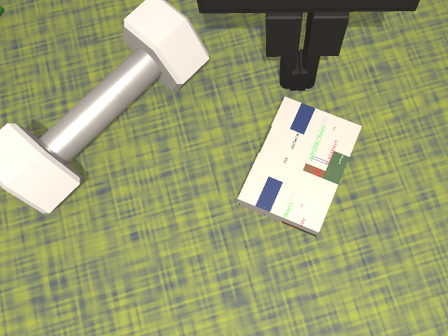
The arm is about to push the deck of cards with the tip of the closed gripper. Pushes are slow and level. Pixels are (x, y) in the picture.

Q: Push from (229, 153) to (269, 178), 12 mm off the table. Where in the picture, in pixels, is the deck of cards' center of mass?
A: (300, 165)

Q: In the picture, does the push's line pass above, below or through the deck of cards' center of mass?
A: Below it

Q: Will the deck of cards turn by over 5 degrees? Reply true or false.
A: true
